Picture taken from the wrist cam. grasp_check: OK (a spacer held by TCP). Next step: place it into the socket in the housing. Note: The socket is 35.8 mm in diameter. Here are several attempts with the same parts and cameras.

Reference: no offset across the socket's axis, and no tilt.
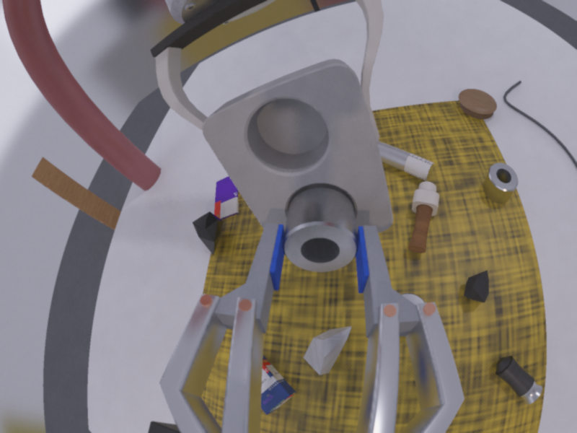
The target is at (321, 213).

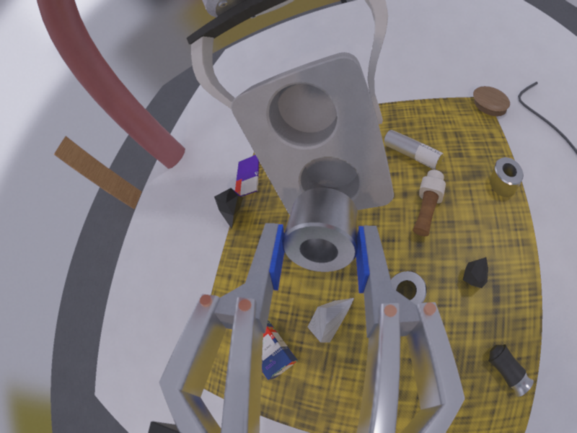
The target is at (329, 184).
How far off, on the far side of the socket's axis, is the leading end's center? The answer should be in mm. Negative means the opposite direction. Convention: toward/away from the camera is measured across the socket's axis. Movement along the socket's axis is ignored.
0.0

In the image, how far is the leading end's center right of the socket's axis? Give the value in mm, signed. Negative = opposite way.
-0.3

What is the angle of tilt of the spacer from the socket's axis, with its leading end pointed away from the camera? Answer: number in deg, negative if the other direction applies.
0
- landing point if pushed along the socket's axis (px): (329, 184)
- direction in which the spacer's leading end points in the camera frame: [0.21, -0.68, 0.70]

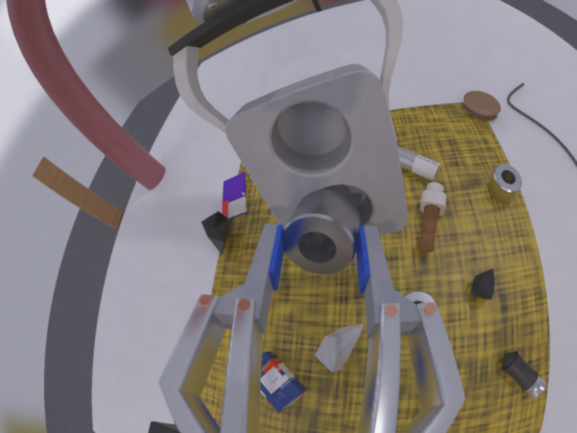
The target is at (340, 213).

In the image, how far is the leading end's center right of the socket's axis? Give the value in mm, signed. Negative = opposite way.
-6.7

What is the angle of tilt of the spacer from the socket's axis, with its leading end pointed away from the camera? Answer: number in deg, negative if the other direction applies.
11
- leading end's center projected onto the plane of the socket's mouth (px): (327, 213)
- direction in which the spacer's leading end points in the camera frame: [0.31, -0.51, 0.80]

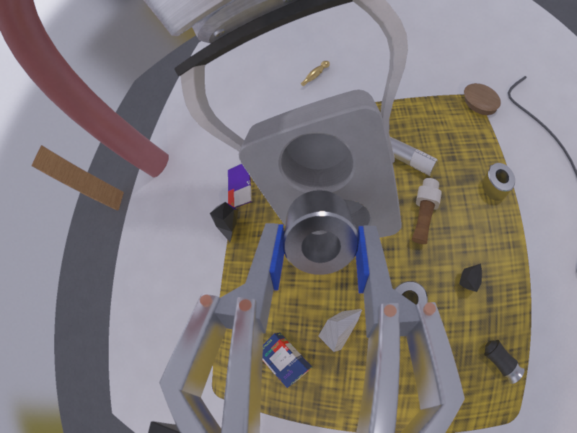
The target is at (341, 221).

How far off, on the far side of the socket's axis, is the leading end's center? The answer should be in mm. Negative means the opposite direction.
-16.7

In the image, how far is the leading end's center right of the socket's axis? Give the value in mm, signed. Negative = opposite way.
-12.8

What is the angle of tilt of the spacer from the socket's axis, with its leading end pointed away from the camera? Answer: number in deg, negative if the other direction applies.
20
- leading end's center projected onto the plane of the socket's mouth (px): (319, 202)
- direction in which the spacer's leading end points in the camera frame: [0.06, -0.48, 0.88]

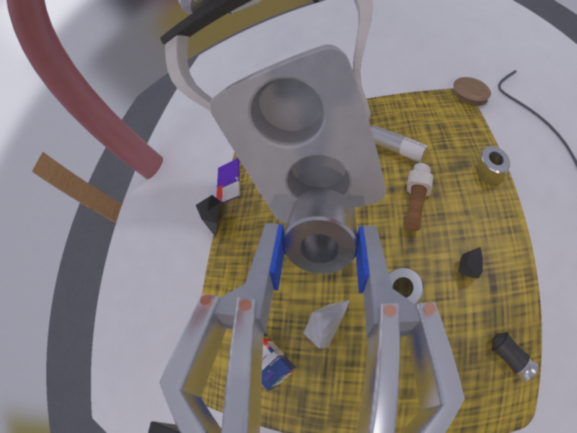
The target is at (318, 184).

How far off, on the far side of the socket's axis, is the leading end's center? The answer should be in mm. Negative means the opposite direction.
7.0

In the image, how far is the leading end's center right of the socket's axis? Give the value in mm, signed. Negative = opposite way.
3.0

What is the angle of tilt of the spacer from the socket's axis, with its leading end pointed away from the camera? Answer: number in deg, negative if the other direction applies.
9
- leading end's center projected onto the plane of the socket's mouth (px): (323, 193)
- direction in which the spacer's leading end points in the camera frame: [0.17, -0.57, 0.80]

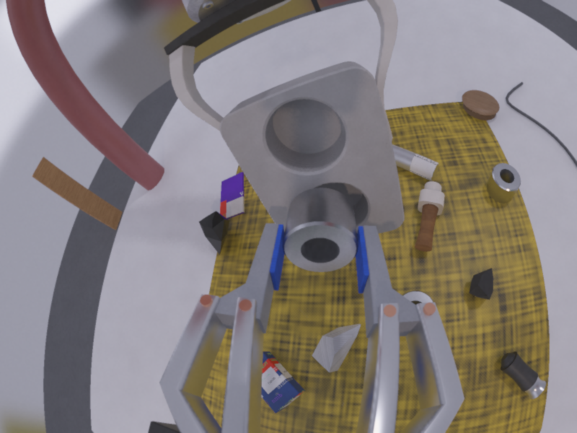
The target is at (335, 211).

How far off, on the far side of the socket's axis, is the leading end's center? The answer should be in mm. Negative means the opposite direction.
-1.5

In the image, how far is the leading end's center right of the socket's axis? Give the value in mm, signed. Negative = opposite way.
-7.5

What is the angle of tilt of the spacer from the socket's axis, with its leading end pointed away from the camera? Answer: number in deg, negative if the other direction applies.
0
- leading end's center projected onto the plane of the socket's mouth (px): (321, 209)
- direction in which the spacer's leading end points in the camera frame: [0.11, -0.67, 0.74]

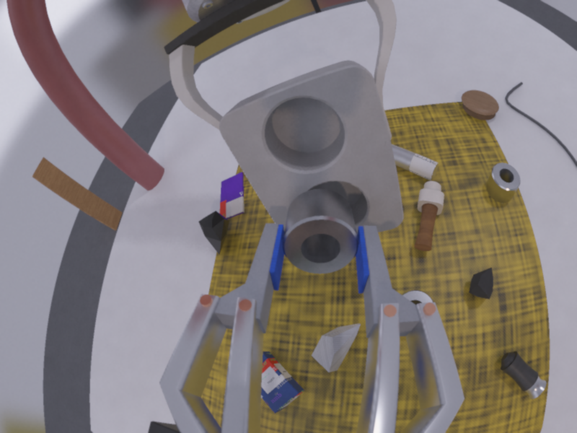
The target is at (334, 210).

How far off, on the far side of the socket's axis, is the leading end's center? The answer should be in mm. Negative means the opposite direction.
1.0

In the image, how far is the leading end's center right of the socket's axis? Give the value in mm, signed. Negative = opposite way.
-7.9

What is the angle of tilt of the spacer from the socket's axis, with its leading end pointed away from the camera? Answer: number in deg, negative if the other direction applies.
7
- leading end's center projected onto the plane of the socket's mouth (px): (319, 212)
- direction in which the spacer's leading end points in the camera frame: [0.08, -0.56, 0.82]

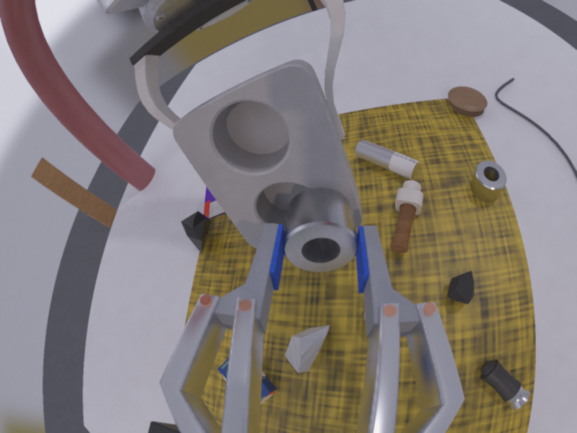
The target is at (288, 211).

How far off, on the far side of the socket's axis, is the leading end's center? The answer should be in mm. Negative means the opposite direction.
-1.8

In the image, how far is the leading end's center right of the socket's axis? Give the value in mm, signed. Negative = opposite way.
16.1

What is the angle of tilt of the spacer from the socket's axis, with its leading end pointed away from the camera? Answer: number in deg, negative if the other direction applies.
0
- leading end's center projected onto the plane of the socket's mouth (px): (319, 212)
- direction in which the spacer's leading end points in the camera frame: [0.05, -0.67, 0.74]
